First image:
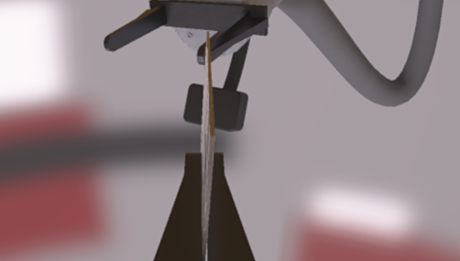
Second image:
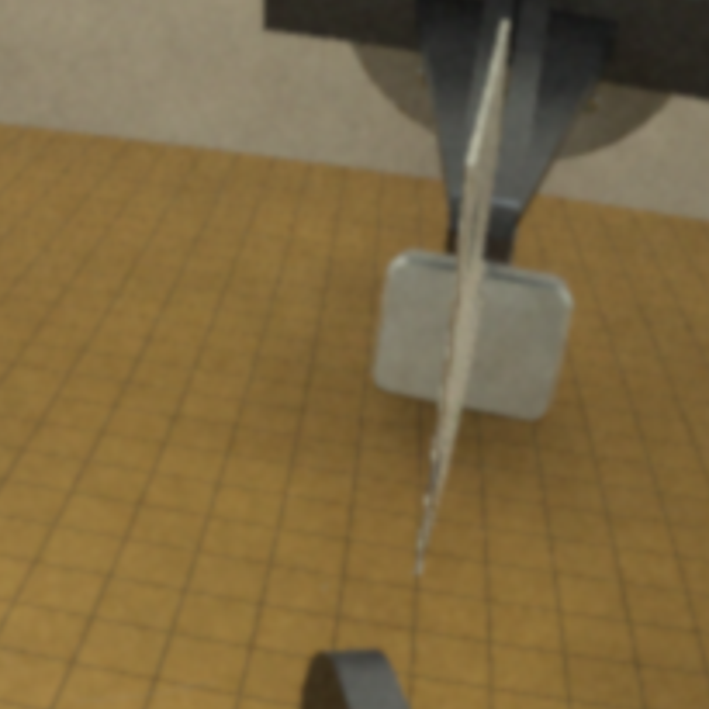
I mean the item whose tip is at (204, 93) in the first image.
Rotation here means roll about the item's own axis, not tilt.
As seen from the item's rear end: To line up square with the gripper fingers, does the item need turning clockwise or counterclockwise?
Counterclockwise
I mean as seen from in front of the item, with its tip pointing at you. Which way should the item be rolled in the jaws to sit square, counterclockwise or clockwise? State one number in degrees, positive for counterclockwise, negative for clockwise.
-3
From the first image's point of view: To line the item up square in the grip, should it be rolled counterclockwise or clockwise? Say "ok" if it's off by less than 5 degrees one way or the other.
ok
